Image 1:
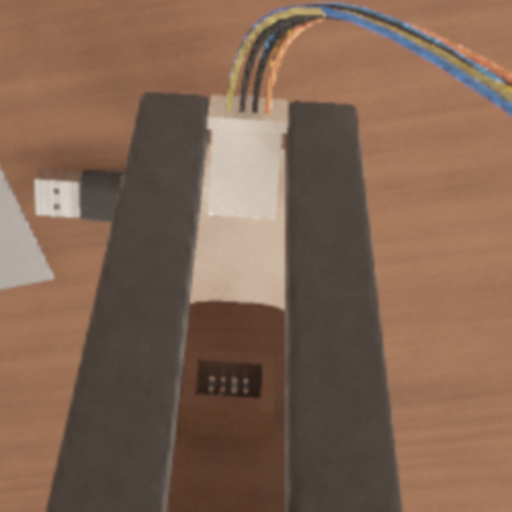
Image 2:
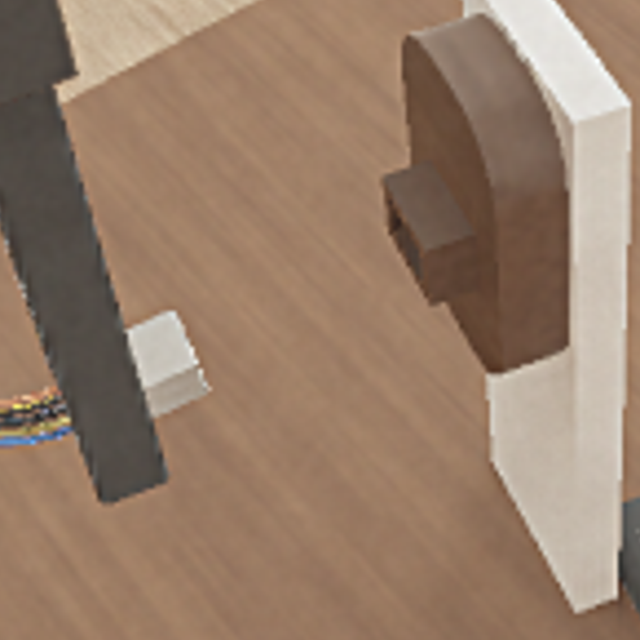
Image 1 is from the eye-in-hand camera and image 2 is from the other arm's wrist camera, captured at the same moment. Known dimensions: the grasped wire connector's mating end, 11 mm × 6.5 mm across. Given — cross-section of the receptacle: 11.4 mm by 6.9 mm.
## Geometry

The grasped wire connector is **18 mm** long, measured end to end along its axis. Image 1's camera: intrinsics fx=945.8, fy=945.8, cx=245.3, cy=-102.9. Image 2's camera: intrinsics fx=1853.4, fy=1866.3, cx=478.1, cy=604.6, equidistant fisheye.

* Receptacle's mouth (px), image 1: (229, 378)
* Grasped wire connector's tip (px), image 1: (242, 205)
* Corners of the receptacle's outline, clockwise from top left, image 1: (198, 359), (262, 363), (261, 398), (194, 394)
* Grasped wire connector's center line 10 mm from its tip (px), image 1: (245, 153)
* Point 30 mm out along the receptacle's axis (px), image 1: (236, 247)
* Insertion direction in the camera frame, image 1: [-0.05, 0.91, 0.41]
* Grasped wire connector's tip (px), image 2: (191, 350)
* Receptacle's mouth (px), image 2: (405, 241)
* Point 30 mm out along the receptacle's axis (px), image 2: (201, 314)
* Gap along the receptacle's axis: 32.4 mm
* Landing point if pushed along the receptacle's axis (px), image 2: (407, 271)
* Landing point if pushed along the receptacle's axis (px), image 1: (234, 345)
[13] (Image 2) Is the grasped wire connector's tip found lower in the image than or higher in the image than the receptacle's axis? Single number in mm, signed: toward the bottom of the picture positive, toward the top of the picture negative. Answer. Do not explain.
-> 4.1
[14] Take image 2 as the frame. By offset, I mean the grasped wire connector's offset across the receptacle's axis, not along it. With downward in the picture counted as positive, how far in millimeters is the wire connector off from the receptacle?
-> +4.1 mm
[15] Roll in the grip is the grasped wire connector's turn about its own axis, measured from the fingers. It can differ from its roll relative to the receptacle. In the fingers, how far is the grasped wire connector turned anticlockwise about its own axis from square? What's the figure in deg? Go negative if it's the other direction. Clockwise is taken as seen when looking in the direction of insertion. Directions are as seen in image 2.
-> 0
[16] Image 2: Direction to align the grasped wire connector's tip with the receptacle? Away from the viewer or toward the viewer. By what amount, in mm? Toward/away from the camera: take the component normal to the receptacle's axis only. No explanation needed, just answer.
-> Toward, 5.5 mm
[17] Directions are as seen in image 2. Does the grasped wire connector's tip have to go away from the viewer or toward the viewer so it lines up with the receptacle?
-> Toward
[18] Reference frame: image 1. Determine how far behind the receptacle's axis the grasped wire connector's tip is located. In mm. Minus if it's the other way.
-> 6.8
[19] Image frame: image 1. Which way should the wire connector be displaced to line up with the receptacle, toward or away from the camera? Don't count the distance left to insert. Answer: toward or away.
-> toward
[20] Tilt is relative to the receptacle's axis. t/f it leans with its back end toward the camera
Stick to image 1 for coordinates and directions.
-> false
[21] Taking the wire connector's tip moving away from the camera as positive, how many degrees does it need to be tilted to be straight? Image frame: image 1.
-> 7°
